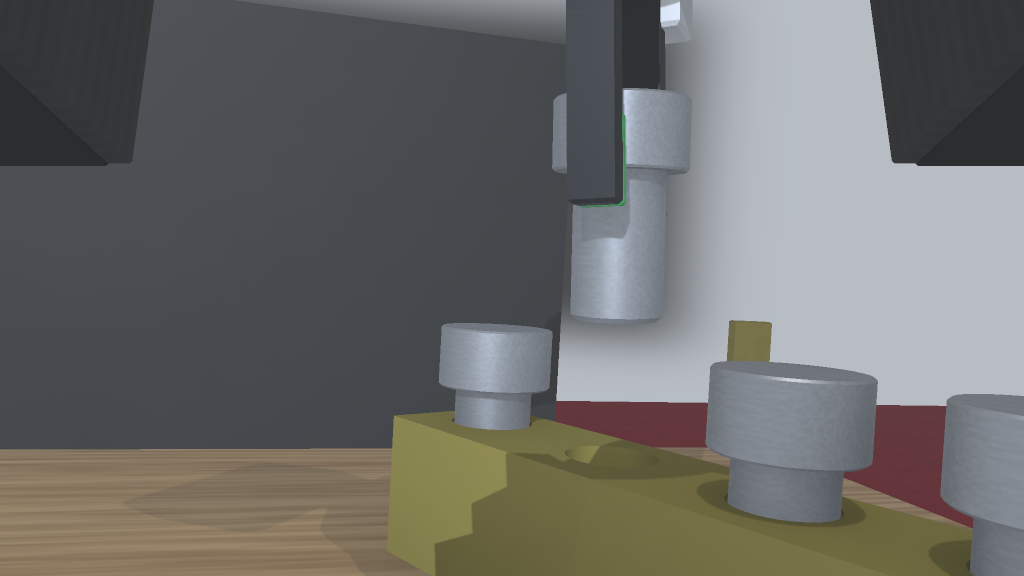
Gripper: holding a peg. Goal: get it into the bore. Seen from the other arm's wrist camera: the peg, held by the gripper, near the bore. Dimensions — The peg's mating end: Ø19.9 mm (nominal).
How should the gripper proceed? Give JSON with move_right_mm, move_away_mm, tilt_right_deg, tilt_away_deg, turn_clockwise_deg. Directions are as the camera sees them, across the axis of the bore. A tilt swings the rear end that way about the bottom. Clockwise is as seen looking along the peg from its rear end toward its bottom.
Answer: {"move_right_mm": 0.8, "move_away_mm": 5.2, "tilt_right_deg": 2, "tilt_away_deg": 3, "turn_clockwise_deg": 0}
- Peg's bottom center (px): (616, 319)
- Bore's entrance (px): (611, 456)
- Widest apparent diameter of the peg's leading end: 81 px
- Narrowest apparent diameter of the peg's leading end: 8 px
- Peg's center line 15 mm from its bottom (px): (618, 250)
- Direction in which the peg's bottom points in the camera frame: [-0.02, 1.00, 0.07]
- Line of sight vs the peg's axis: 84°
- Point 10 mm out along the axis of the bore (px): (614, 411)
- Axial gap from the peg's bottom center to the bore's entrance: 30.9 mm
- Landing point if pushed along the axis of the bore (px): (607, 460)
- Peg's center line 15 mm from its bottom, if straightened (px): (620, 250)
